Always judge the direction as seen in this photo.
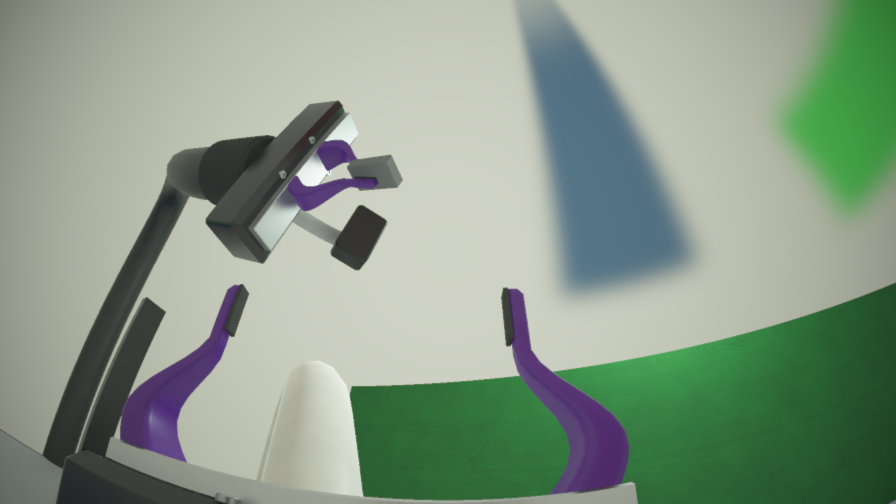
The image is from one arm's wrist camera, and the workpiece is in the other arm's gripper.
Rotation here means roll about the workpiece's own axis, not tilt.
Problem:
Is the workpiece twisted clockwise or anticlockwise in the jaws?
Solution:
Clockwise
